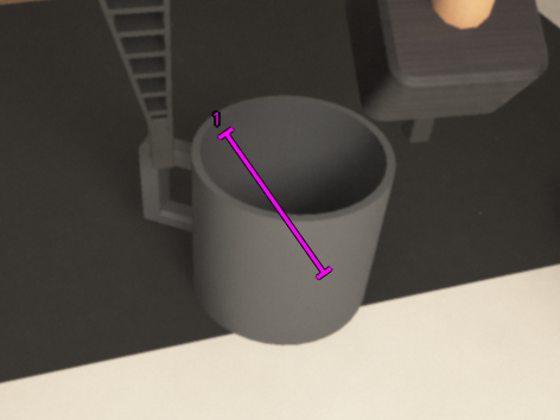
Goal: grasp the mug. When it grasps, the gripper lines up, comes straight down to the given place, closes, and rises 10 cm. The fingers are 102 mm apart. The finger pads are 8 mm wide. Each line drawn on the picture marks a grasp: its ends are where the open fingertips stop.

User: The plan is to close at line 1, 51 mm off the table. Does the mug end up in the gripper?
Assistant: Yes.
